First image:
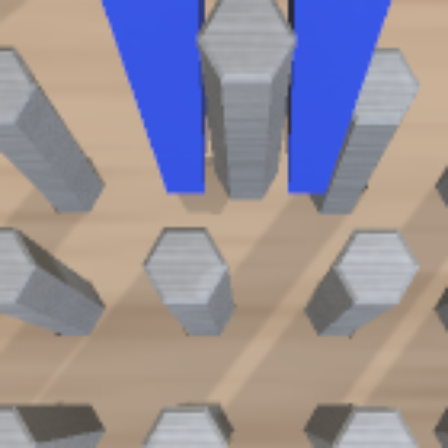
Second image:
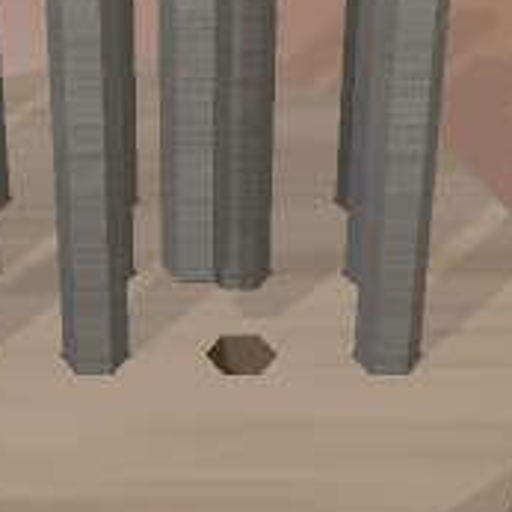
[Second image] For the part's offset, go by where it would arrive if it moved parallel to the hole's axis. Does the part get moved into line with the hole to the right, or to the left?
right
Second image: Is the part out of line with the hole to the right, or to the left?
left
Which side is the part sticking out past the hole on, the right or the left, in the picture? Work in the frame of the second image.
left
